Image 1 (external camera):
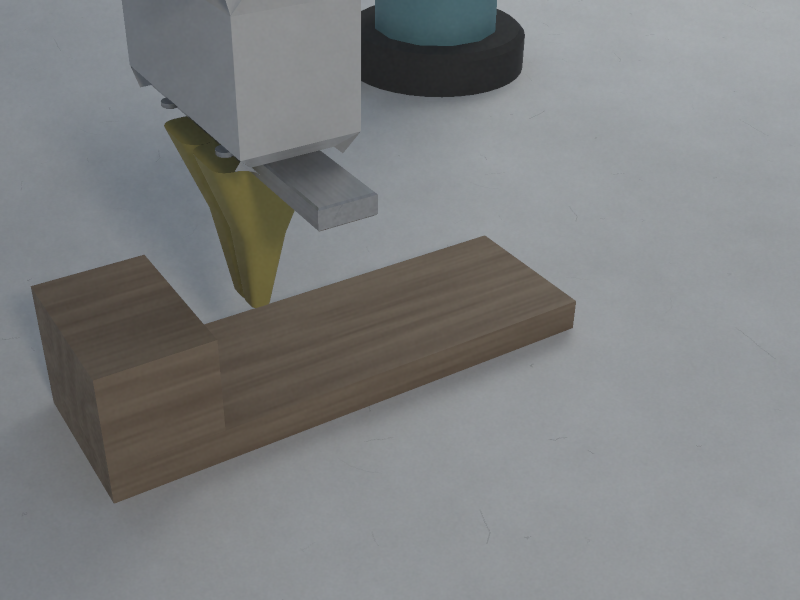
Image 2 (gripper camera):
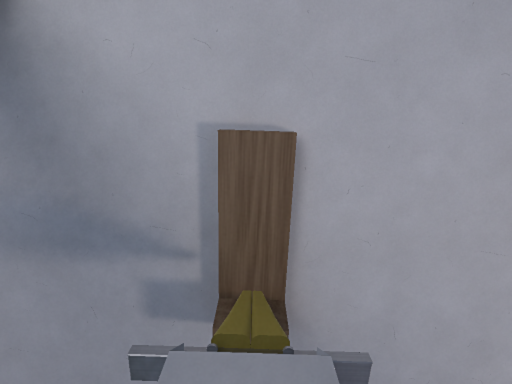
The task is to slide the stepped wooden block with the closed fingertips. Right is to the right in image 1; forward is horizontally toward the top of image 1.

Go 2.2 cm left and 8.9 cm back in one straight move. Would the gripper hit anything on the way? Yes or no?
Yes
